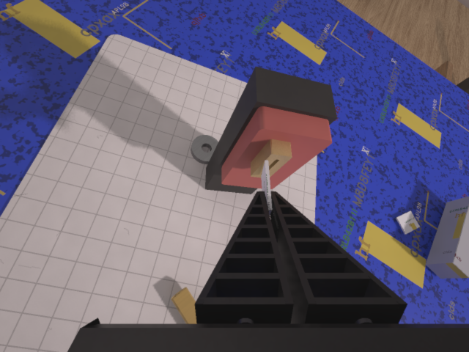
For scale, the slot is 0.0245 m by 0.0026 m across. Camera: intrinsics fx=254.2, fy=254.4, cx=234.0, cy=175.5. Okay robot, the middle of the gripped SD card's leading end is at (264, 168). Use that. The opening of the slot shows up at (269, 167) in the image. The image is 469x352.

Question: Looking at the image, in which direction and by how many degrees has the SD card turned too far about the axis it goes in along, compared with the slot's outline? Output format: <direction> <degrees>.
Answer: counterclockwise 17.2
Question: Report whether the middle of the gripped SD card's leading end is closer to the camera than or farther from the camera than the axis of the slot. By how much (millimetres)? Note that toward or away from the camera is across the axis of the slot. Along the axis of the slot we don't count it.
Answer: closer, 1.7 mm
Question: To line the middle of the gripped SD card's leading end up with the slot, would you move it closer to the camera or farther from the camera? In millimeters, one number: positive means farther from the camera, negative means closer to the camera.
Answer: 1.7
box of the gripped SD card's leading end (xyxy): [261, 160, 268, 176]
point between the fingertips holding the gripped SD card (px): (266, 197)
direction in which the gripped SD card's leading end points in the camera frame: [-0.01, -0.91, 0.41]
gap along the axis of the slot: 1.3 mm
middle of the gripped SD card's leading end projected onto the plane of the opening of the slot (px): (264, 166)
